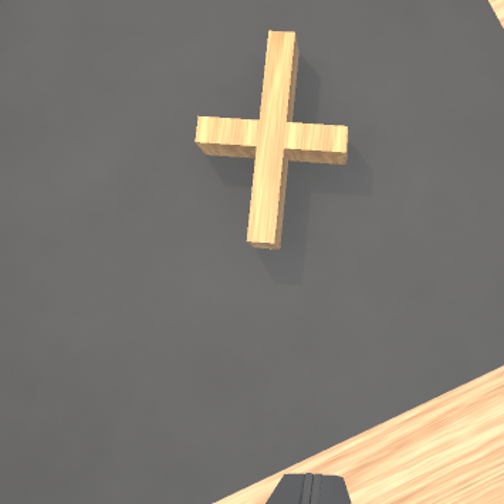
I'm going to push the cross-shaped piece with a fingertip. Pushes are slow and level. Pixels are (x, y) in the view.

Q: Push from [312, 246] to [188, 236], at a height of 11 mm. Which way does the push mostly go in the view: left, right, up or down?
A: left

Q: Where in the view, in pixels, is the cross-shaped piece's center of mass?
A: [274, 141]

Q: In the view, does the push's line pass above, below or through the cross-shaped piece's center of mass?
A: Below it

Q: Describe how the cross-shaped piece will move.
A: It slides, and turns clockwise by about 30° (seen from above).
